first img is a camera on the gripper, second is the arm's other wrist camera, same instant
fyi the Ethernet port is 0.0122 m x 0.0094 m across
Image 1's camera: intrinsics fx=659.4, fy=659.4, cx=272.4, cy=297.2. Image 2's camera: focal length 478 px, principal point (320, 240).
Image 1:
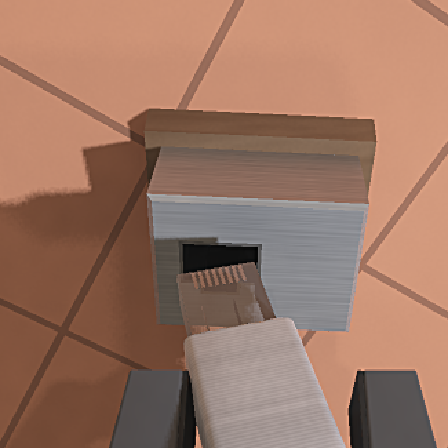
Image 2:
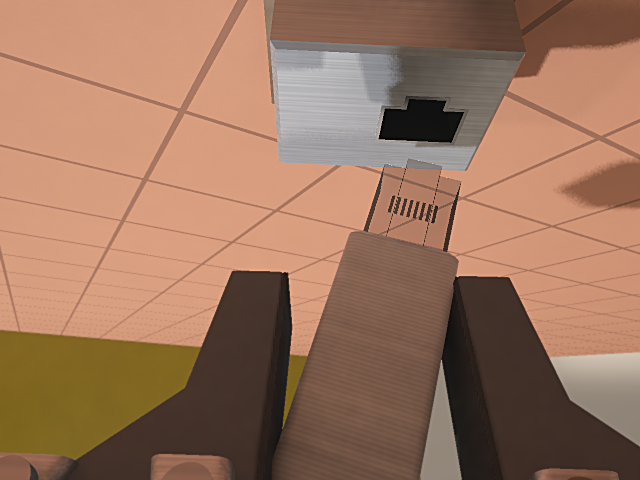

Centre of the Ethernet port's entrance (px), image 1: (220, 263)
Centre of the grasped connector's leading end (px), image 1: (216, 283)
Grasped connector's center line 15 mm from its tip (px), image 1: (239, 356)
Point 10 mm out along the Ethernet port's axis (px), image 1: (215, 301)
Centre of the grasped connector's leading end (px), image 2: (419, 185)
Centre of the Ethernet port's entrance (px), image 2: (419, 126)
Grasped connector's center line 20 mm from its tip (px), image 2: (390, 295)
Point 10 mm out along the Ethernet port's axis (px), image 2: (423, 177)
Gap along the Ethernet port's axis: 9.4 mm
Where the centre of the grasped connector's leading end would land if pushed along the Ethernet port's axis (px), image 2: (415, 138)
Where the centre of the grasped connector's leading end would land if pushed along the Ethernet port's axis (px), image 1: (220, 248)
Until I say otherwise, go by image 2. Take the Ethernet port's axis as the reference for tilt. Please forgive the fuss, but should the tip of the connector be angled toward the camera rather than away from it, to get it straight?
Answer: Yes
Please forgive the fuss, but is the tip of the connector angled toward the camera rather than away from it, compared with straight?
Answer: No
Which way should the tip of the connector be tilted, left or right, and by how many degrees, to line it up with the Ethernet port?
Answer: Left, 14 degrees
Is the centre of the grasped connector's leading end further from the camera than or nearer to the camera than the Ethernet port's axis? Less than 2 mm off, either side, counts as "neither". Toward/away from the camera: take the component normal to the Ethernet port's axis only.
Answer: Further
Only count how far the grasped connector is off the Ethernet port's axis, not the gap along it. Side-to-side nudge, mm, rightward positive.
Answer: 0.8 mm
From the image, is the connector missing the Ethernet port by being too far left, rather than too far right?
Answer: Yes
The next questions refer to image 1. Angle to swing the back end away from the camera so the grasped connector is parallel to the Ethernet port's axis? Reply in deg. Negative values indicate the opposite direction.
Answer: -3
